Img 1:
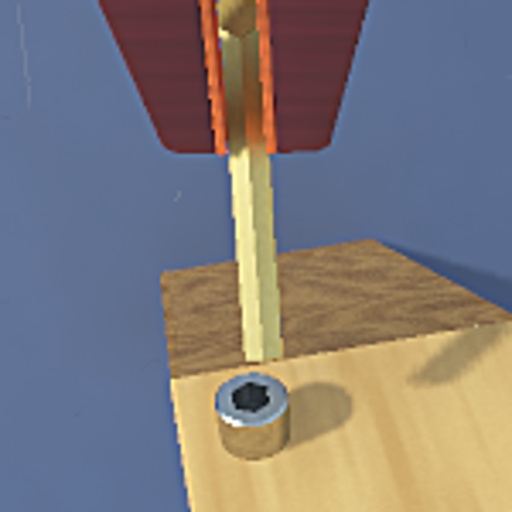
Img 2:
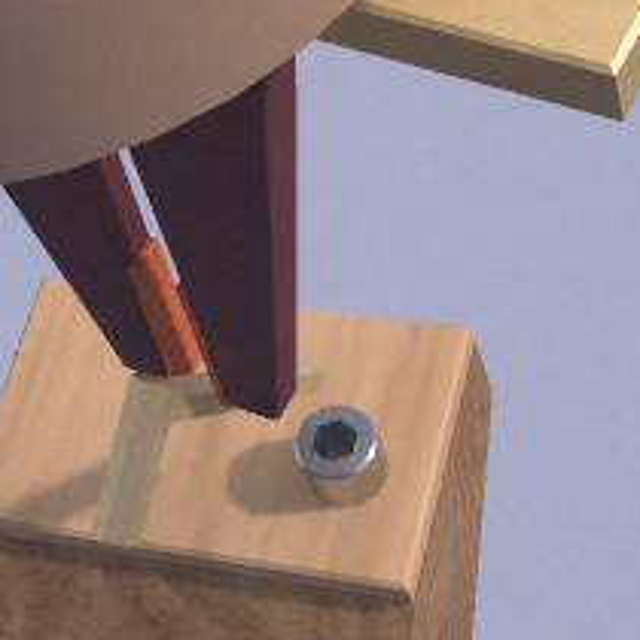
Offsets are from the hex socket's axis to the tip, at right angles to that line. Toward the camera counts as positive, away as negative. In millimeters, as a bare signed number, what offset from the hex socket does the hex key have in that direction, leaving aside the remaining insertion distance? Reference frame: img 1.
2.6
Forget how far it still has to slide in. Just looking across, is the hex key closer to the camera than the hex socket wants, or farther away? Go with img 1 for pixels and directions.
closer
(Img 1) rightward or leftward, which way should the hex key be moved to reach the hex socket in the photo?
leftward
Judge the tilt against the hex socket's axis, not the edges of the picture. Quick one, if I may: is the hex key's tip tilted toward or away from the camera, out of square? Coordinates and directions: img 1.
Toward
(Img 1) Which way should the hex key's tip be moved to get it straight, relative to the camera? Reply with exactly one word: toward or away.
away
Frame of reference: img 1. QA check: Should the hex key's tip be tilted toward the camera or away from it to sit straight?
The tip should be tilted 35° away from the camera.
